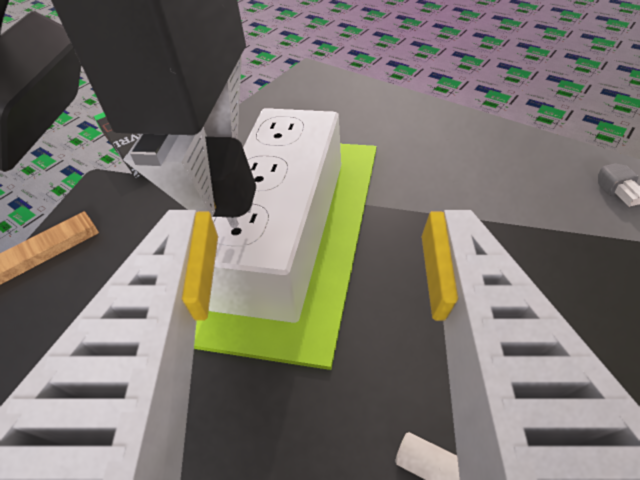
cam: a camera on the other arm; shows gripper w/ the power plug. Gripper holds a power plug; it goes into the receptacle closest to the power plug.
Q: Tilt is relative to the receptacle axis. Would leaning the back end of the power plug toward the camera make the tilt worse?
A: Yes

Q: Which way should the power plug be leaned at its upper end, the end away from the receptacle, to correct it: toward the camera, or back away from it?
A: Back away from it

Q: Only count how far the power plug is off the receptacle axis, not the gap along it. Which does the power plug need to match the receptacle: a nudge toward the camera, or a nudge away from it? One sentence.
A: It needs a nudge away from the camera.

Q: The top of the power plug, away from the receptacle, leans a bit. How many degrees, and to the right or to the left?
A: 5° to the left
